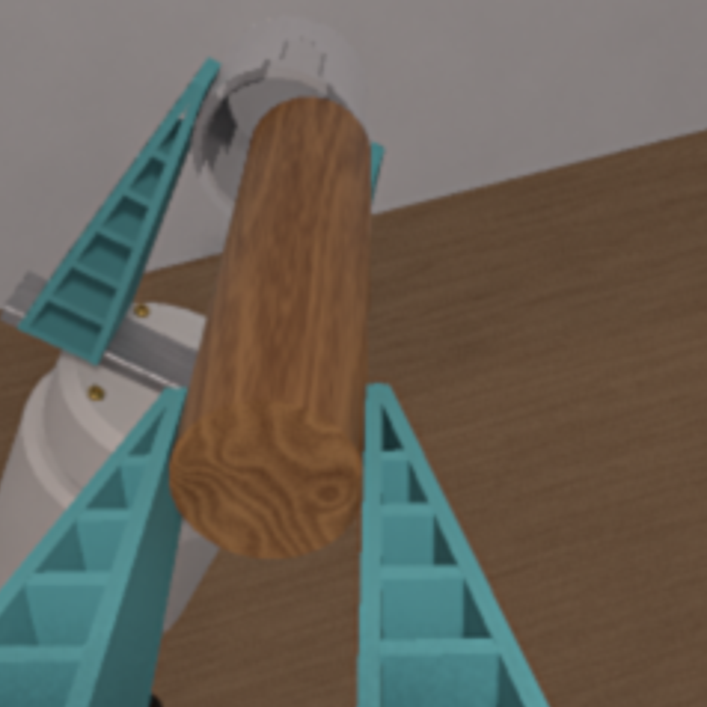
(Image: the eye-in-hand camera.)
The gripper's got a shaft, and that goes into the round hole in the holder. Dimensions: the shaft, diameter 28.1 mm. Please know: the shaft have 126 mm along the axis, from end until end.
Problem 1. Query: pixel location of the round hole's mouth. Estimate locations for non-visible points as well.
(277, 153)
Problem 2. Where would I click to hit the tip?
(310, 156)
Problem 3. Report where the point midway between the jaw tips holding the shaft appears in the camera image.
(279, 417)
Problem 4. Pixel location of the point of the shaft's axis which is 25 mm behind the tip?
(304, 200)
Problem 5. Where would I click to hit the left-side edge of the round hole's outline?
(206, 136)
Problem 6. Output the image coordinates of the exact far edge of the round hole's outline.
(264, 219)
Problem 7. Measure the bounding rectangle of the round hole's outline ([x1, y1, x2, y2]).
[205, 81, 350, 221]
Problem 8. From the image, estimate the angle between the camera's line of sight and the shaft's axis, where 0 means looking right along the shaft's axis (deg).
21
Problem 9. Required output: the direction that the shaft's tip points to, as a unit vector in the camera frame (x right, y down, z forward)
[-0.01, -0.55, 0.83]
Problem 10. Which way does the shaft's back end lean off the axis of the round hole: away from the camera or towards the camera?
away
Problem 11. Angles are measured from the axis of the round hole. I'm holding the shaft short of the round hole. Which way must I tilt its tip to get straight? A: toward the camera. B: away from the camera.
B
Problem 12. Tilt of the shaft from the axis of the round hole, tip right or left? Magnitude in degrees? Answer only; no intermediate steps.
1° left
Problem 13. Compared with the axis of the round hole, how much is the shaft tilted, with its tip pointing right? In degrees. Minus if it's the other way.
-1
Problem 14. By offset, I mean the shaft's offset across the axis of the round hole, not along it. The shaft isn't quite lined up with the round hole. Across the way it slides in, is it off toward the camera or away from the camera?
toward
